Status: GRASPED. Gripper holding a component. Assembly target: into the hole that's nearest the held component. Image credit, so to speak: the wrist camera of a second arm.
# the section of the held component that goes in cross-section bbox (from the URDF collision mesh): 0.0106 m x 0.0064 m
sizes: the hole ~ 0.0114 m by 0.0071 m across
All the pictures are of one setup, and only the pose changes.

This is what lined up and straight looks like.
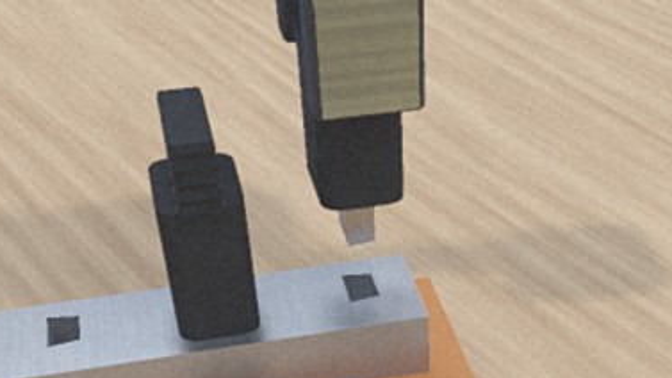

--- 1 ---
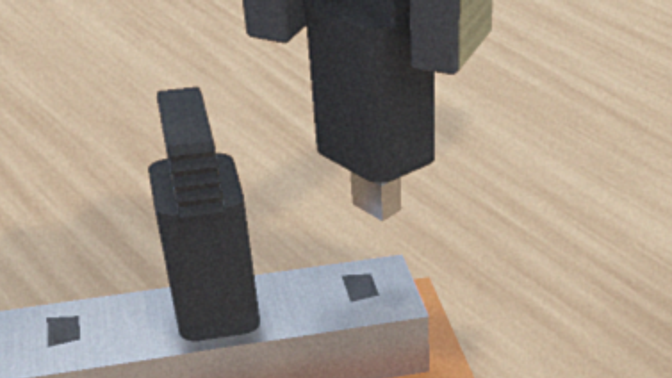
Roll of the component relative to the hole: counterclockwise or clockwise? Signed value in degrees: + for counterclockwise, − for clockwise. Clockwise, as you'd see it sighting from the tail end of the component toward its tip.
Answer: 28

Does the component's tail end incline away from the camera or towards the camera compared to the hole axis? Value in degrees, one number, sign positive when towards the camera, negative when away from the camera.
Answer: -2

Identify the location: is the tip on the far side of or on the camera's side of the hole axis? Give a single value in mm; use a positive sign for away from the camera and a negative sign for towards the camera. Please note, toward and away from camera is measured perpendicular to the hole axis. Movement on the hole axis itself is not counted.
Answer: 1.5

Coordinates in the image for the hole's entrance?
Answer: (360,286)

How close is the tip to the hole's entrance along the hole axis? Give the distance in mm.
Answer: 19.9 mm

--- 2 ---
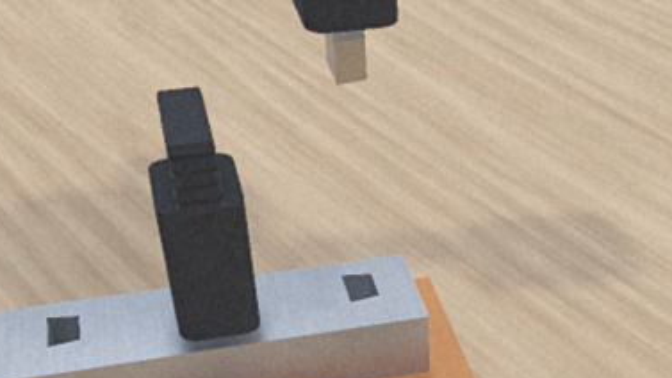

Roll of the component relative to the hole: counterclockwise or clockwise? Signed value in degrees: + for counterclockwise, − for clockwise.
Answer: 0

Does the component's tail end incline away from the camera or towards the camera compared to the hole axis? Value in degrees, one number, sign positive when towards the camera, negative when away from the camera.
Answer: -1

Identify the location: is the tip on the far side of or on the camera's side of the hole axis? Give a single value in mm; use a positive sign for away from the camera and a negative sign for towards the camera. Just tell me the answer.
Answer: 0.0

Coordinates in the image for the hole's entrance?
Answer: (360,286)

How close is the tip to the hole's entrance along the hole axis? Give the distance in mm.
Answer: 52.4 mm

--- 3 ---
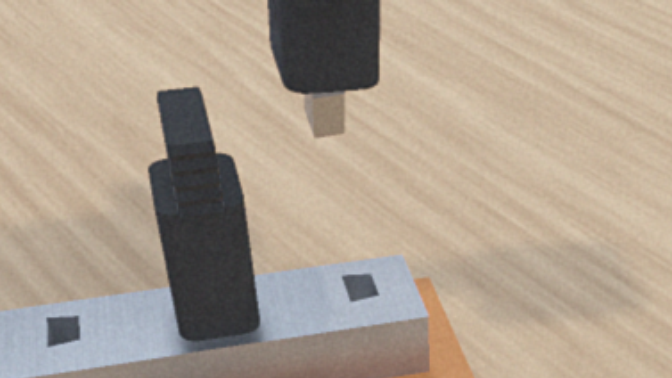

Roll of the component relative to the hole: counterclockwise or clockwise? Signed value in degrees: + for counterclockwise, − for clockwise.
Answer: 0

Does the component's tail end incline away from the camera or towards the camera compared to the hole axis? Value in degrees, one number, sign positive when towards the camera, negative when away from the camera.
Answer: 3

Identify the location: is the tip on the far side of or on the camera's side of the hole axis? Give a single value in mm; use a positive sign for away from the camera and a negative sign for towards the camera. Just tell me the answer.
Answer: -9.6

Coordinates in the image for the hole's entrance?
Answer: (360,286)

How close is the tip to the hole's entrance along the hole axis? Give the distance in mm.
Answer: 46.3 mm

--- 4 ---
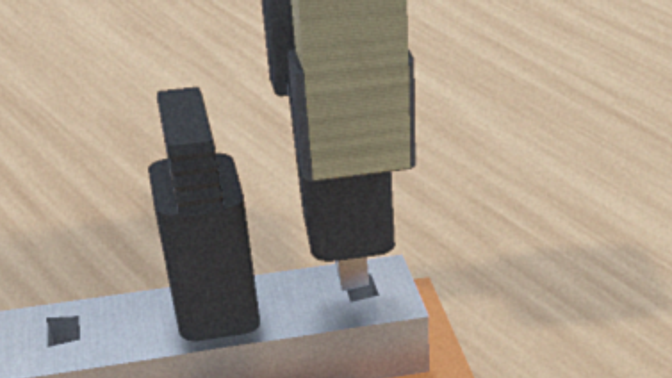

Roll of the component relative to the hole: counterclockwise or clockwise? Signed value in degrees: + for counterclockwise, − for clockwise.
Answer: -4

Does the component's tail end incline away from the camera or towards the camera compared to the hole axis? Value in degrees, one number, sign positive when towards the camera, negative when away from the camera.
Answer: 3

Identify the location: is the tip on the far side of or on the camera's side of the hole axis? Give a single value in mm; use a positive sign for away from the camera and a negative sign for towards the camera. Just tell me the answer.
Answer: -6.0

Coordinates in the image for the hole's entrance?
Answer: (360,286)

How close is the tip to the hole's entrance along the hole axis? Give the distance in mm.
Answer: 7.1 mm

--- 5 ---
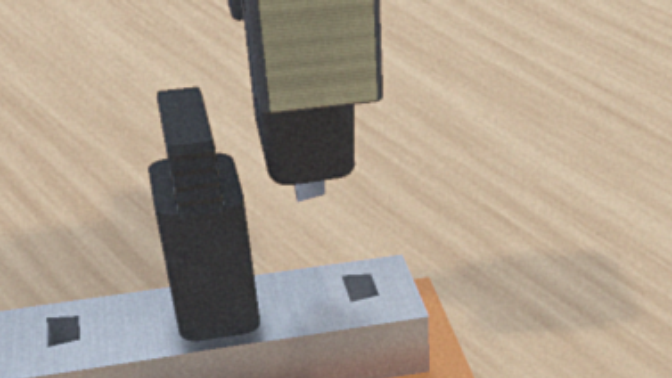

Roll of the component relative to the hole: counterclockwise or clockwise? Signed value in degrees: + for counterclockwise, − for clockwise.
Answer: 0

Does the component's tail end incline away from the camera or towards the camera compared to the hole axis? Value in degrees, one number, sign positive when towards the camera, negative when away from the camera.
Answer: 19

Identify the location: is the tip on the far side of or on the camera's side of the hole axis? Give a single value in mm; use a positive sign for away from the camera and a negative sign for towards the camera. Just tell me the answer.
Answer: 3.0

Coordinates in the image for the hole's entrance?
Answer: (360,286)

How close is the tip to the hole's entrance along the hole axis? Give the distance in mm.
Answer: 26.2 mm

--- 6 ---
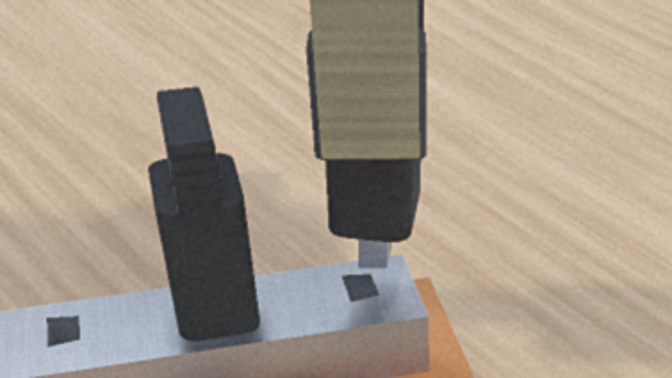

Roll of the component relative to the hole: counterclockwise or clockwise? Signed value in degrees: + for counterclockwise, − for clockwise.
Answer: -21

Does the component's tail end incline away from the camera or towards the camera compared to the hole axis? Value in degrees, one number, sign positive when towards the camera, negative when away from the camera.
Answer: 5

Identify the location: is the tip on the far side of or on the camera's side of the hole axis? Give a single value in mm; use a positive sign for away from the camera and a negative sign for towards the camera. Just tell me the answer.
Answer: 0.6

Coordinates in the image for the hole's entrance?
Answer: (360,286)

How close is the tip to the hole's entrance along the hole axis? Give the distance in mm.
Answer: 7.9 mm

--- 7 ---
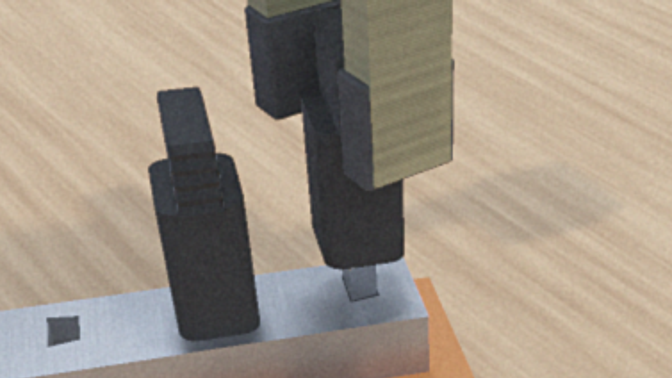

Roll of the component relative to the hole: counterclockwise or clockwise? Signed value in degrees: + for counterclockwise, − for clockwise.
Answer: 0

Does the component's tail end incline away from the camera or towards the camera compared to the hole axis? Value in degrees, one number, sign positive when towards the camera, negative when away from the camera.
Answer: 0

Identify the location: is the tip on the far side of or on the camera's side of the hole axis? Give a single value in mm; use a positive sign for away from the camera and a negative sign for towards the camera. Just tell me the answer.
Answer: -0.3

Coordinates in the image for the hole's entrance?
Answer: (360,286)

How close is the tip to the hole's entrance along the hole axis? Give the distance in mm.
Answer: 0.2 mm
